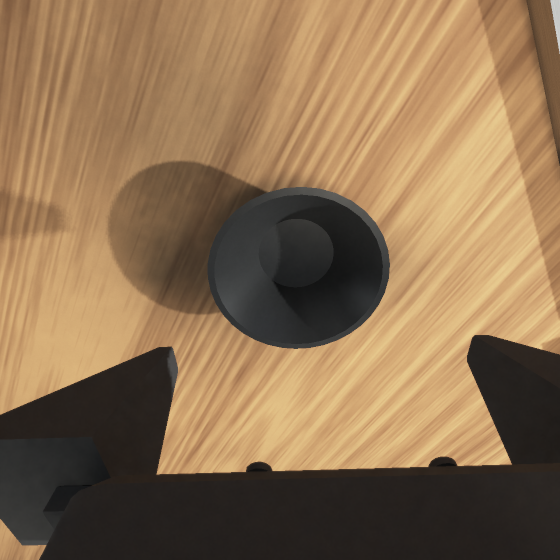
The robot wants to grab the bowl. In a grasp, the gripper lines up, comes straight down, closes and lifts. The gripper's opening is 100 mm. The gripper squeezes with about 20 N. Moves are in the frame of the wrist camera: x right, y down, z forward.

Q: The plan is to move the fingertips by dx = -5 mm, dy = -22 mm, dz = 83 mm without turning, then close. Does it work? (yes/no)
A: yes

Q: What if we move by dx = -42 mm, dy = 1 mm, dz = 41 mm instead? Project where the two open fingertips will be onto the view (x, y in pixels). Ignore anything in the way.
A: [112, 340] and [327, 332]

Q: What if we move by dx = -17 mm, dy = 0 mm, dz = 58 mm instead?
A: [177, 332] and [373, 324]

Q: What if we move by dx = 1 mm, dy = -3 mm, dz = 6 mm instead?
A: [182, 346] and [461, 336]

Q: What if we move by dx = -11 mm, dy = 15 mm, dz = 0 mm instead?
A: [143, 401] and [436, 391]

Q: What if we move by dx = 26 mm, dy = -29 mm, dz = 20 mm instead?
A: [254, 274] and [505, 263]

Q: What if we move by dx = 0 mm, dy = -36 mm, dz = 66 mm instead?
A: [213, 263] and [400, 255]

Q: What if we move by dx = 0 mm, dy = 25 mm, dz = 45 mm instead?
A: [204, 389] and [416, 381]

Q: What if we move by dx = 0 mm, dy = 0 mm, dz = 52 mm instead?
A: [207, 333] and [410, 326]
